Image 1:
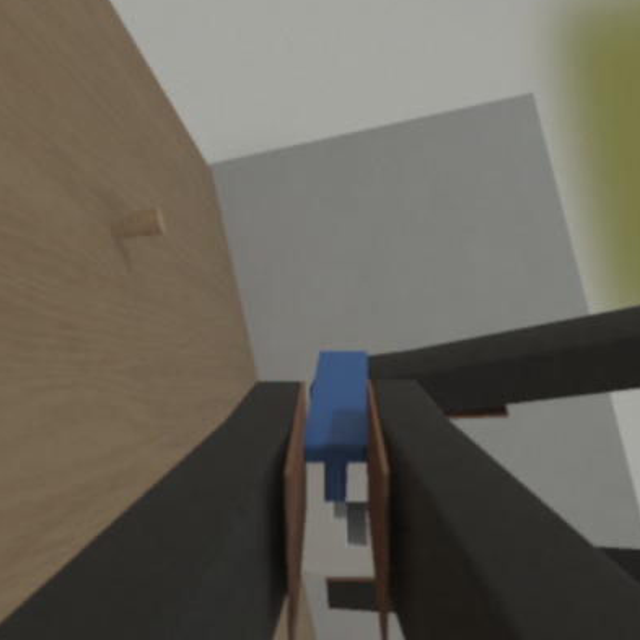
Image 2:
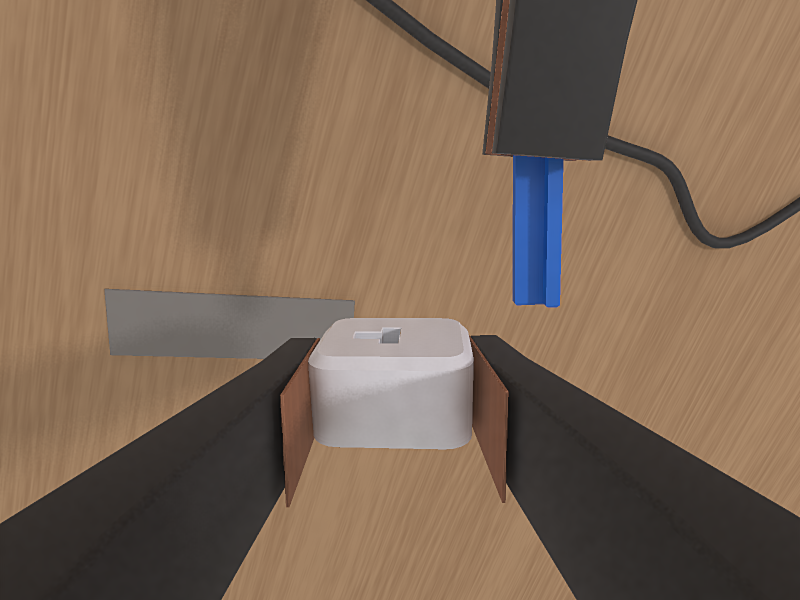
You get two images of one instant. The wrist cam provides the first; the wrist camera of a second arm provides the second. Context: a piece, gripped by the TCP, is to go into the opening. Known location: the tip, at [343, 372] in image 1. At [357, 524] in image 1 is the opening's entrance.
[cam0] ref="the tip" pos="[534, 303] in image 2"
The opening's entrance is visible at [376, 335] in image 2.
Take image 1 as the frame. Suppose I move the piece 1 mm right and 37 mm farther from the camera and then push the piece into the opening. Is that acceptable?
No. Tilt the piece's back end 2° right, pivoting on its tip. Then make that move, and slide it straight in.
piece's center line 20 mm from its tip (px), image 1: [340, 411]
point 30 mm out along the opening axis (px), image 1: [361, 606]
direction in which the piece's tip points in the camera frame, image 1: [0.01, -0.28, 0.96]
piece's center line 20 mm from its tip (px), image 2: [535, 217]
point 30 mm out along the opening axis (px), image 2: [372, 206]
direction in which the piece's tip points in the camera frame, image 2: [0.05, 0.97, 0.23]
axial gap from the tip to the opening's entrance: 7 mm
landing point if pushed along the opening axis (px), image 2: [532, 330]
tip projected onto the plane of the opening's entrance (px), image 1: [343, 362]
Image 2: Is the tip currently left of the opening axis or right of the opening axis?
right
